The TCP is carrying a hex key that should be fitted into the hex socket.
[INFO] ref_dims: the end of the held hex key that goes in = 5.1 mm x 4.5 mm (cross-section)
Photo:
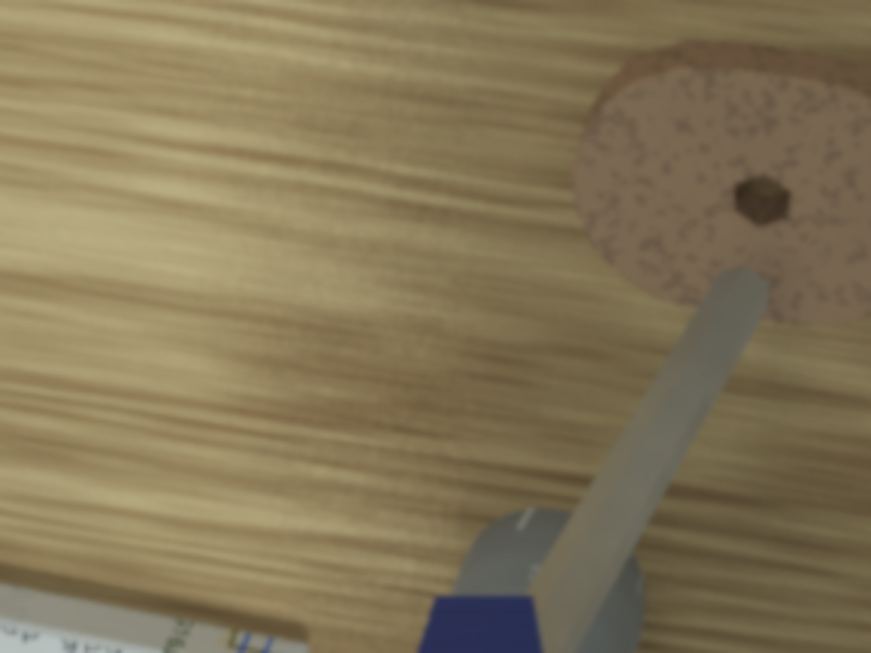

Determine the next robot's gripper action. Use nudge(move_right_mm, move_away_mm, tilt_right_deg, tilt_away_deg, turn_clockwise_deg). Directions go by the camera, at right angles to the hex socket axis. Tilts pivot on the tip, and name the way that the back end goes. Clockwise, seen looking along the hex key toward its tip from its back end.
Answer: nudge(0.0, 0.0, 11, -1, 3)
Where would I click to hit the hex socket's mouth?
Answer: [761, 203]
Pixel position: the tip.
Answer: [744, 287]
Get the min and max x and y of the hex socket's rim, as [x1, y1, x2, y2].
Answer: [733, 178, 789, 228]
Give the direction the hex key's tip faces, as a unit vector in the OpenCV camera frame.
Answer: [0.38, -0.45, 0.81]
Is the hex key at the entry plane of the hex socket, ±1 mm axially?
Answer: No
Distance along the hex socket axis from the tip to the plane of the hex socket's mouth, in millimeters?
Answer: 13 mm
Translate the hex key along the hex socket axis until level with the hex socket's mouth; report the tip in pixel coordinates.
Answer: [761, 203]
